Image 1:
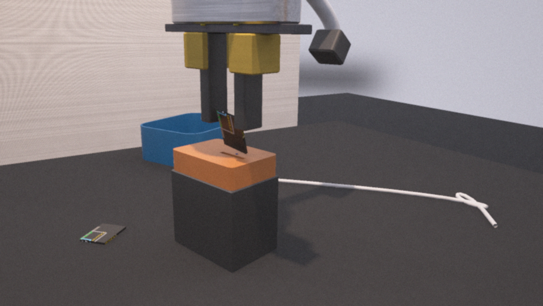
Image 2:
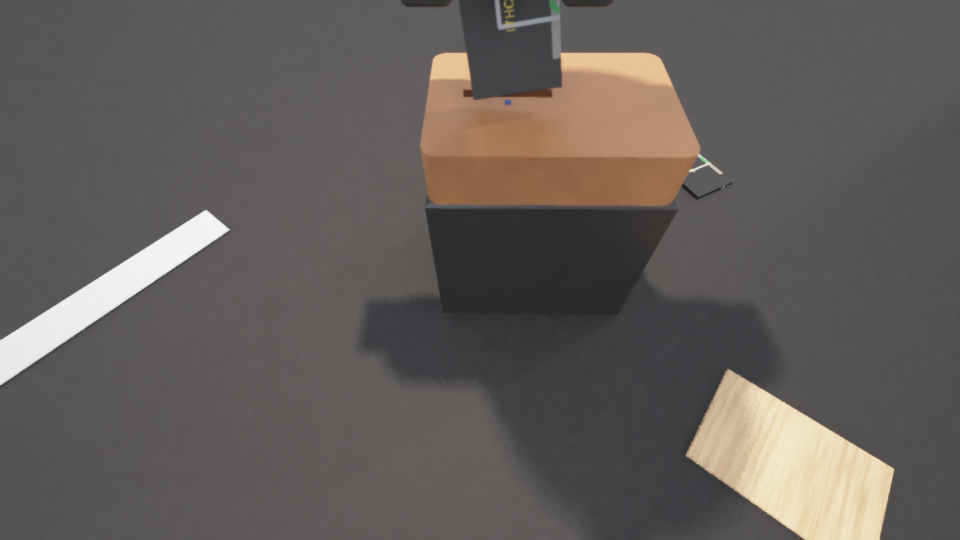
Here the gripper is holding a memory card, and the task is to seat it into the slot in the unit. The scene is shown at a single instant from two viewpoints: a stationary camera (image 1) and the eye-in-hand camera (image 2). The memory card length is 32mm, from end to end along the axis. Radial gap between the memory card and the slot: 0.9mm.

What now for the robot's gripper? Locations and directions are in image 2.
Swing the memory card's top 10° to the right and 21° toward the viewer, pivoting on its lower end. Move the memory card 2.7 mm to the left and 5.8 mm away from the viewer. Then slide it straight in.
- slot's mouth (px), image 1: (232, 155)
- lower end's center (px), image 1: (235, 148)
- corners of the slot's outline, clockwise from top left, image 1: (219, 152), (222, 151), (245, 158), (242, 159)
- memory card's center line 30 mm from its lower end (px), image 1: (229, 116)
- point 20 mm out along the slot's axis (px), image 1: (232, 130)
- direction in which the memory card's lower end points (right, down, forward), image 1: [0.11, 0.79, 0.61]
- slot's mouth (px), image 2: (507, 93)
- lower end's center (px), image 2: (517, 93)
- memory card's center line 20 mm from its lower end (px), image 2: (509, 6)
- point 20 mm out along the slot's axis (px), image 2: (511, 18)
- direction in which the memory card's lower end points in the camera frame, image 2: [0.15, 0.82, 0.55]
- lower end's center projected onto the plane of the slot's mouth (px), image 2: (516, 105)
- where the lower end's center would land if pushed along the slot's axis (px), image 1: (235, 153)
